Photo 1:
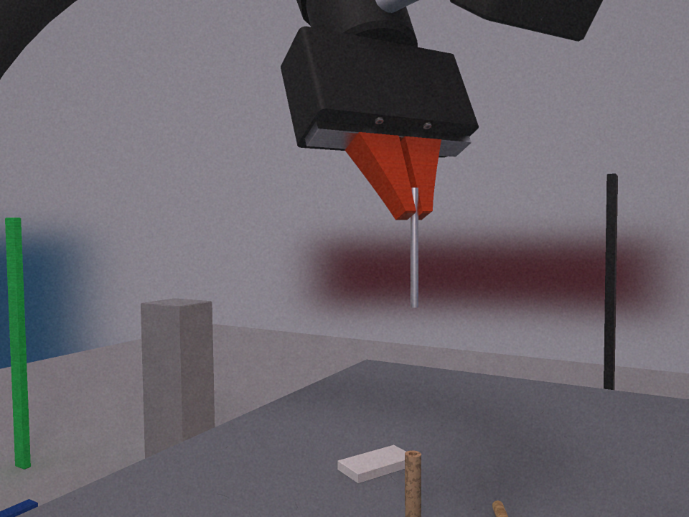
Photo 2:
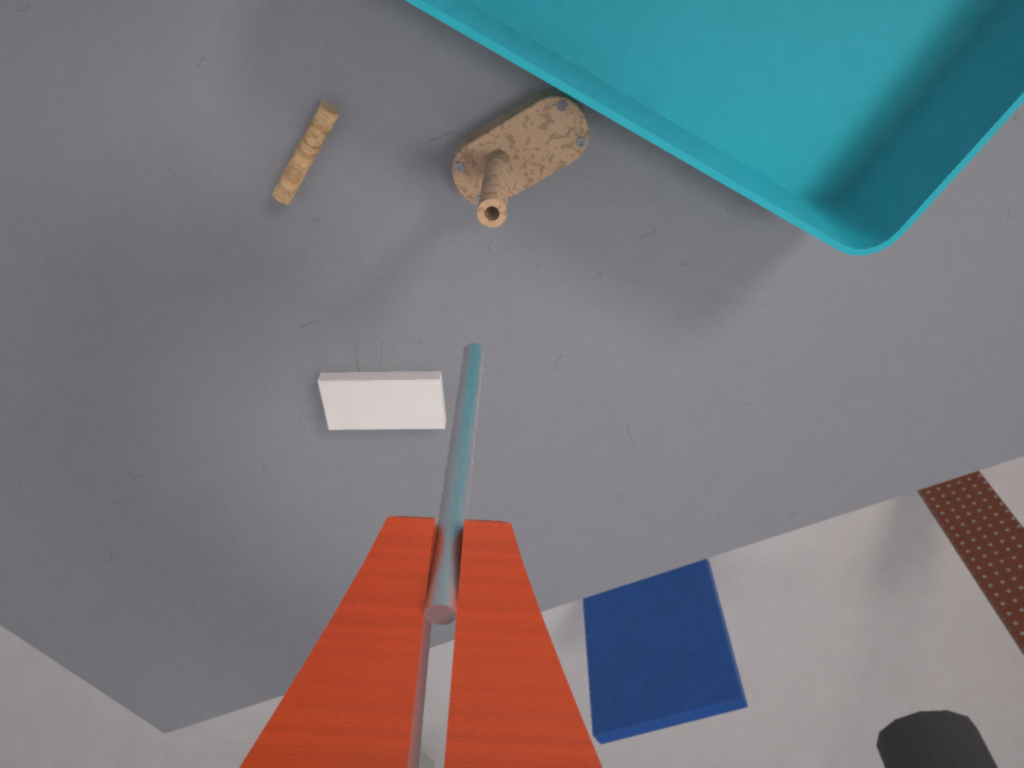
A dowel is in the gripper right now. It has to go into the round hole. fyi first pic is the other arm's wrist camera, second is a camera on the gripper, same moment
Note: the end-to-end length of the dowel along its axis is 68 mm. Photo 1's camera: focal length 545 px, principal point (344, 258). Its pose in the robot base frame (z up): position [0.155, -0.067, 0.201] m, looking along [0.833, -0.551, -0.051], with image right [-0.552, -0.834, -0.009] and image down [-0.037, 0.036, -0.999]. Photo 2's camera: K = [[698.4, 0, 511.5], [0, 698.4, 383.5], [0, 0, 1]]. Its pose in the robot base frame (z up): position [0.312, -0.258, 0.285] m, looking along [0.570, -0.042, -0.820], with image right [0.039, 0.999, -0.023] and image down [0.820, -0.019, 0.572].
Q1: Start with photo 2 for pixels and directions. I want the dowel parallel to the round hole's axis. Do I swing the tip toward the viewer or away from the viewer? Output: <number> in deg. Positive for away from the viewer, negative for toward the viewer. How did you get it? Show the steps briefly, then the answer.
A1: Tip at (473, 351)
50 mm back along its center line: (452, 518)
If it were straight, that would be at (452, 518)
The difference has a component of 0.0 px away from the viewer
At about 4.41 px/mm, that's 0.0 / 4.41 = 0.0 mm
Its rear end leans asin(0.0 / 50) = 0° that way
Final answer: 0
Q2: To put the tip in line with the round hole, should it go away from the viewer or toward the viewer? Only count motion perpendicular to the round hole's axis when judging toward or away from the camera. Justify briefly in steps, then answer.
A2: Photo 2: tip at (473, 351), round hole at (491, 213)
Photo 1: tip at (414, 307), round hole at (412, 453)
Let g be the gap along the axis, d the offset away from photo 2's camera, and s the offset to the right in photo 2
s ≈ -0.1 mm
In photo 2 it looks 29.7 mm out along the axis: 0.36 g + 0.93 d = 29.7
In photo 1 it looks 79.7 mm out along the axis: 0.92 g + 0.33 d - 0.19 s = 79.7
Solving: g = 87.3 mm, d = -1.8 mm
Final answer: Away
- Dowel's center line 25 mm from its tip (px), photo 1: (414, 263)
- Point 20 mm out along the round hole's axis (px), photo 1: (412, 420)
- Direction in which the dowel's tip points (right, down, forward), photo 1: [0.01, 1.00, 0.05]
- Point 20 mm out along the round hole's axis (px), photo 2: (488, 238)
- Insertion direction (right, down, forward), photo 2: [0.02, -0.57, 0.82]
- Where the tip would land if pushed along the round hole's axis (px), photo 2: (492, 207)
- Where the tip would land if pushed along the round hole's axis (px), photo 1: (415, 455)
